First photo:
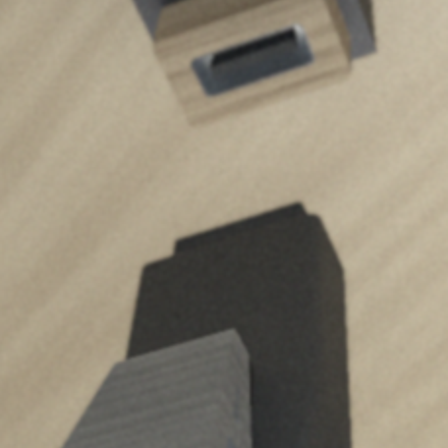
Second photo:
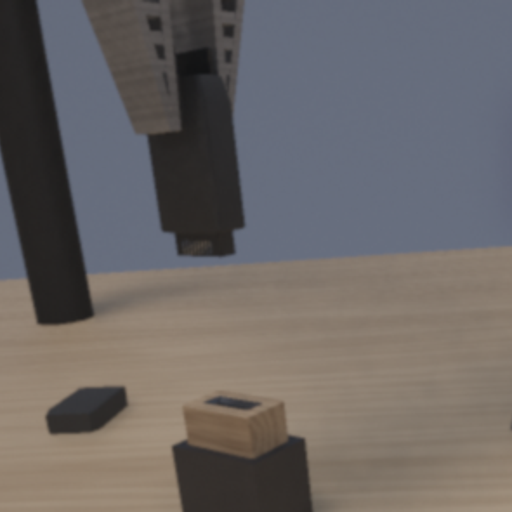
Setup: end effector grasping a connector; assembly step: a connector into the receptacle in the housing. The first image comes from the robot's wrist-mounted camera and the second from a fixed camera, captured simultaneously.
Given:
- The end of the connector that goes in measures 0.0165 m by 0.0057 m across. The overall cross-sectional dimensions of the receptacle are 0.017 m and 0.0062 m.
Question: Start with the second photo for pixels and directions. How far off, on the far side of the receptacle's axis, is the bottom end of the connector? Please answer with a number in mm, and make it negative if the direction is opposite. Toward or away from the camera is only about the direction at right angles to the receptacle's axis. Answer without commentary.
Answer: -1.6

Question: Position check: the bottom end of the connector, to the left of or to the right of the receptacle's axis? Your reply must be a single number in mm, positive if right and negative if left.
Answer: -1.6

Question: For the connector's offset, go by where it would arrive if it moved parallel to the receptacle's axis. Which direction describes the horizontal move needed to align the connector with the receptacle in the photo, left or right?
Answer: Right

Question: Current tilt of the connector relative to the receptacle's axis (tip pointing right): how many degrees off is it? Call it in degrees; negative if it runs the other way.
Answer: 0

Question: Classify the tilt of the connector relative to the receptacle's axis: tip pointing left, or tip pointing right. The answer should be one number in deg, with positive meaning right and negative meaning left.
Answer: 0

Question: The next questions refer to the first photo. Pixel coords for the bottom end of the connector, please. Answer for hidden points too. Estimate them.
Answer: [245, 237]

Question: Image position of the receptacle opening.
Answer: [252, 61]

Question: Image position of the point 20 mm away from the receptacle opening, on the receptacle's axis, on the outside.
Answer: [246, 131]

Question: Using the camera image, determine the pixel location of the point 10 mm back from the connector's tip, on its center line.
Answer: [241, 289]

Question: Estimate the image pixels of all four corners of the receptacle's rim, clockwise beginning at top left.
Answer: [190, 61], [299, 24], [314, 61], [207, 96]

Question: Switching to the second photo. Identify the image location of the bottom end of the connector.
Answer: [206, 255]

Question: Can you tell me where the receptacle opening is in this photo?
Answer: [232, 403]

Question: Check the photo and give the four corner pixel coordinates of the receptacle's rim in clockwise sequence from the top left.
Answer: [203, 402], [219, 396], [262, 403], [247, 410]

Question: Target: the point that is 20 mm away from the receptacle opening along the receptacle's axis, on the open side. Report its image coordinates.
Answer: [223, 332]

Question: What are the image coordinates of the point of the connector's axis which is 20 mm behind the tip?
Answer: [195, 174]

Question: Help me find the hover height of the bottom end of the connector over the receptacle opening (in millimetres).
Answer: 41.1 mm

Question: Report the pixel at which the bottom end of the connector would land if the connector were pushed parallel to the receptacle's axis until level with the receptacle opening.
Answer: [227, 405]

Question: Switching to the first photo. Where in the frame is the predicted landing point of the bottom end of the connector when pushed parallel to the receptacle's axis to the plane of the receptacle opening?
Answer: [259, 74]

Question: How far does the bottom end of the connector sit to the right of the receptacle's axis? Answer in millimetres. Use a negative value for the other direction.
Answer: 1.1

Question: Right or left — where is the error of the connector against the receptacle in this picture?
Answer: Right
